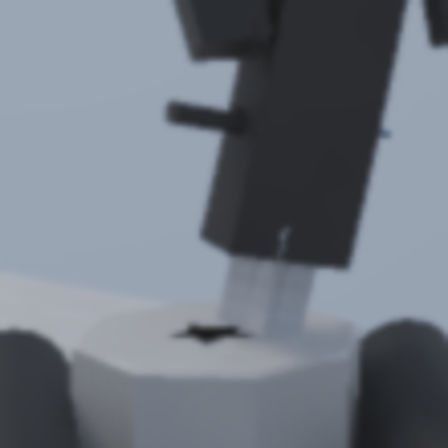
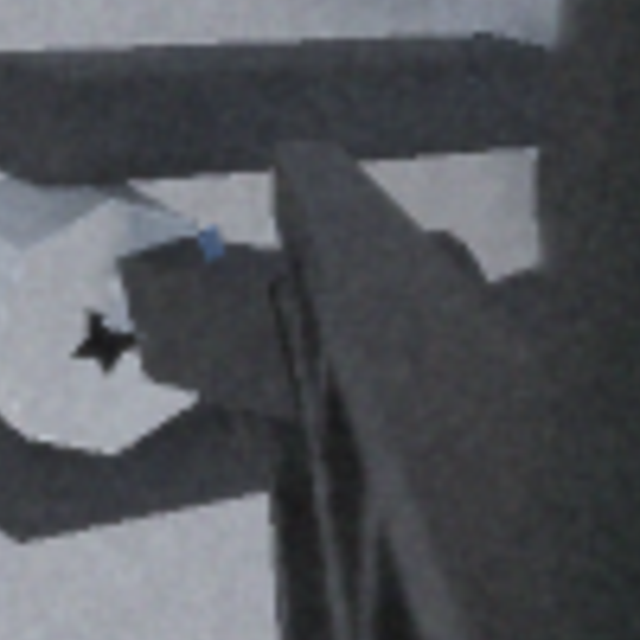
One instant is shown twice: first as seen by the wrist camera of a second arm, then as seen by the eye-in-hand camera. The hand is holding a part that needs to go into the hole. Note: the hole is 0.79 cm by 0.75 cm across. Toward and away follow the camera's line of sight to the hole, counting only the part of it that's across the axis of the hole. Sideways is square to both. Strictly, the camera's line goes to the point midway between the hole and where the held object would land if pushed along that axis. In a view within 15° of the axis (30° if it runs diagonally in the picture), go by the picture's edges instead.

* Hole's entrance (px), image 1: (210, 333)
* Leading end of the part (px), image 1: (256, 326)
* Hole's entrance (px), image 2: (108, 338)
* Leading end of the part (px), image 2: (133, 301)
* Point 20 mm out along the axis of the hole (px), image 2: (216, 415)
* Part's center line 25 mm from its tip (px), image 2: (268, 329)
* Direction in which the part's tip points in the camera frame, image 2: [-0.44, -0.10, 0.89]
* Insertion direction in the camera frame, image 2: [-0.46, -0.32, 0.83]
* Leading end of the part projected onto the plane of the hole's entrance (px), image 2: (128, 298)
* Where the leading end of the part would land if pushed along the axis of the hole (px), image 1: (256, 336)
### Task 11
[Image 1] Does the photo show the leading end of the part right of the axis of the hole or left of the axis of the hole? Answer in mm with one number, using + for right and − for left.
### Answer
4
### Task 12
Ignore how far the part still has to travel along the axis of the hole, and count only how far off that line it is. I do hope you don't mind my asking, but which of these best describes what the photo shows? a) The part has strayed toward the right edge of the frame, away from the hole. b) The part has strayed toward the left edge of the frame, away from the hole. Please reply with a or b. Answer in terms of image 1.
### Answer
a
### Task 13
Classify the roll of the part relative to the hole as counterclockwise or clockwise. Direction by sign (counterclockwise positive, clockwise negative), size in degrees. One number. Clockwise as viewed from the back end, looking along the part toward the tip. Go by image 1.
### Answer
8
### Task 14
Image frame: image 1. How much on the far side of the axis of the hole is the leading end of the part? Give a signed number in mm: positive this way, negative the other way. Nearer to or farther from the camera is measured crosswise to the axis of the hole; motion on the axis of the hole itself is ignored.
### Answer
-1
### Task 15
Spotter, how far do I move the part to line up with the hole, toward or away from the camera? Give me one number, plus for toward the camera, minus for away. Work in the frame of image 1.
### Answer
-1 mm
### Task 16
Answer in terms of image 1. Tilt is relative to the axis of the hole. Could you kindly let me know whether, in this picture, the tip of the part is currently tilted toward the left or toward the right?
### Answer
The tip is tilted toward the left.
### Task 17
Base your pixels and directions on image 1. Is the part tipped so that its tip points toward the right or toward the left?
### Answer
Its tip points toward the left.
